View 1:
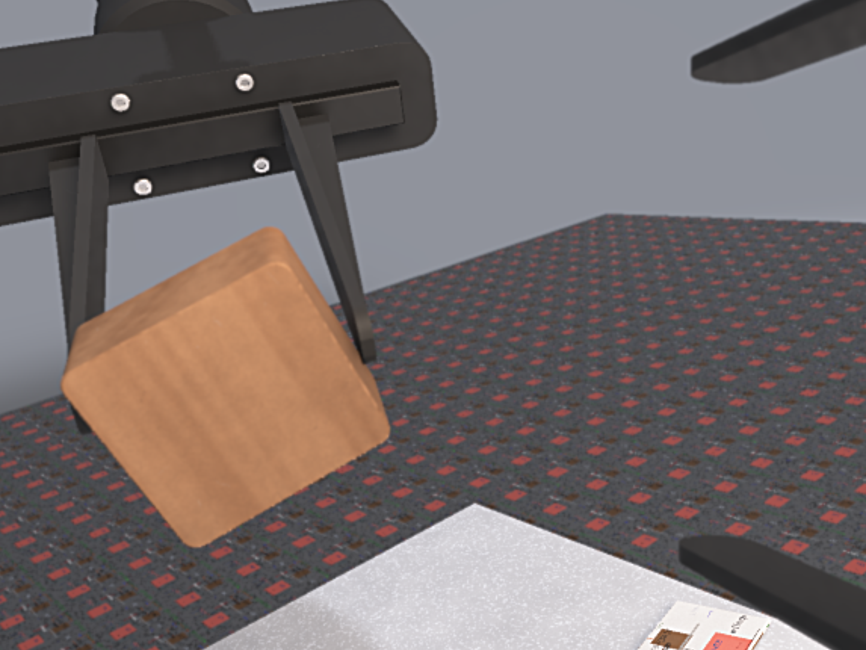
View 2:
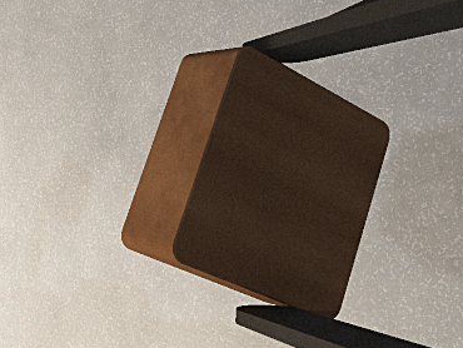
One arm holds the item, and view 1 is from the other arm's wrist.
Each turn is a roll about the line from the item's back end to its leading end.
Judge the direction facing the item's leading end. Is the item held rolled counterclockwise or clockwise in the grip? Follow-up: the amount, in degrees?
Counterclockwise, 19°
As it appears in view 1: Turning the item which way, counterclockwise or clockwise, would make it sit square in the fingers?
Clockwise
